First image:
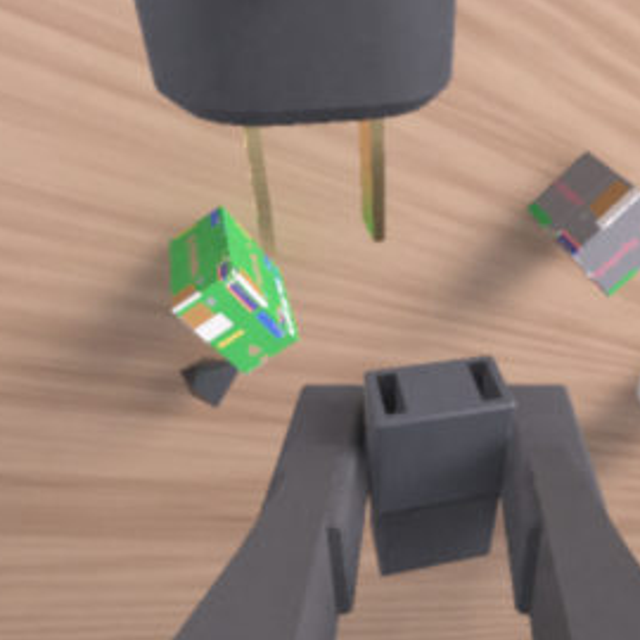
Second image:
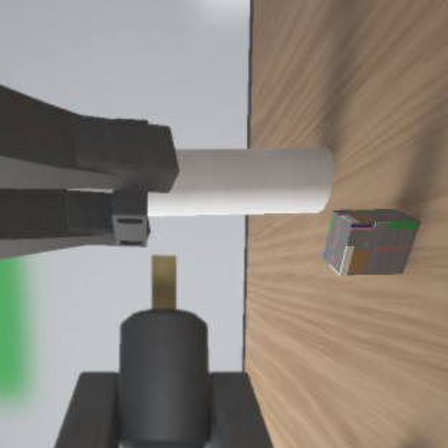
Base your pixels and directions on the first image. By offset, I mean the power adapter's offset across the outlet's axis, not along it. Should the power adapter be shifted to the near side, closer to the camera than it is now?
Yes
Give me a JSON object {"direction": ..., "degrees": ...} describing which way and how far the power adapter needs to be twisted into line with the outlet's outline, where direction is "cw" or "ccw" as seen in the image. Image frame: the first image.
{"direction": "cw", "degrees": 3}
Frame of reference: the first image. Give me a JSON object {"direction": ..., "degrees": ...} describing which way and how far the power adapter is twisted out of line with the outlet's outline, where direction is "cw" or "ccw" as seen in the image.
{"direction": "ccw", "degrees": 3}
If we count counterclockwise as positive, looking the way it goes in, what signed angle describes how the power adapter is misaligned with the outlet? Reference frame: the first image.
3°
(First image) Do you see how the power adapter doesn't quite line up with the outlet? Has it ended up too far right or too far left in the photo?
It's ended up too far left.
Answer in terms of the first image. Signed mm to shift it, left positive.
-14 mm
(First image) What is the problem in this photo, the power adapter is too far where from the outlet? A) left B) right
A
